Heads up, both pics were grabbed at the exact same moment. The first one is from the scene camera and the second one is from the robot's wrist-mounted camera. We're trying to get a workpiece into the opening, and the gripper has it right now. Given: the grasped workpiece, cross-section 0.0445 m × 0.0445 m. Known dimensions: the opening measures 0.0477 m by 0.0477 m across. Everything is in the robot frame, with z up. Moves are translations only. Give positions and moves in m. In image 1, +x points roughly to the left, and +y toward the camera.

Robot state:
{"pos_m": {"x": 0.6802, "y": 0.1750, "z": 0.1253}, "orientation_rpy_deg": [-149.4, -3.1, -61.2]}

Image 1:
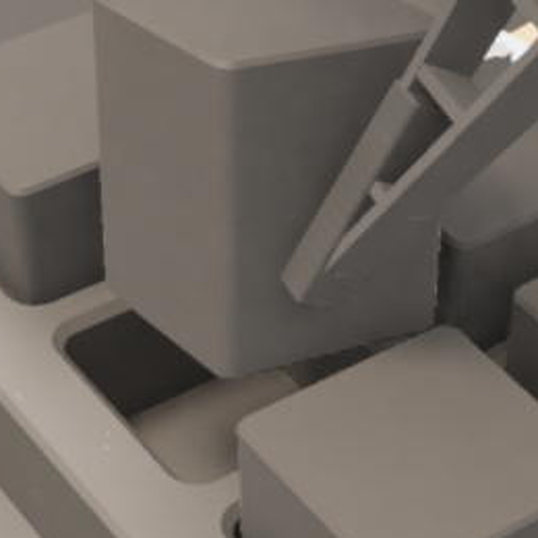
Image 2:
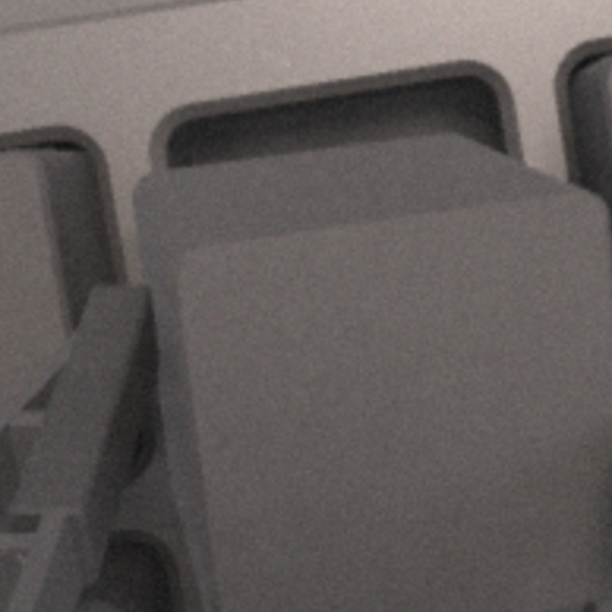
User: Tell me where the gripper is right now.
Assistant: {"x": 0.6802, "y": 0.1750, "z": 0.1253}
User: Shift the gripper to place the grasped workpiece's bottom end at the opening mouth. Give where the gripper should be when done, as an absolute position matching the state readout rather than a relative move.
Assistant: {"x": 0.6876, "y": 0.1744, "z": 0.1131}
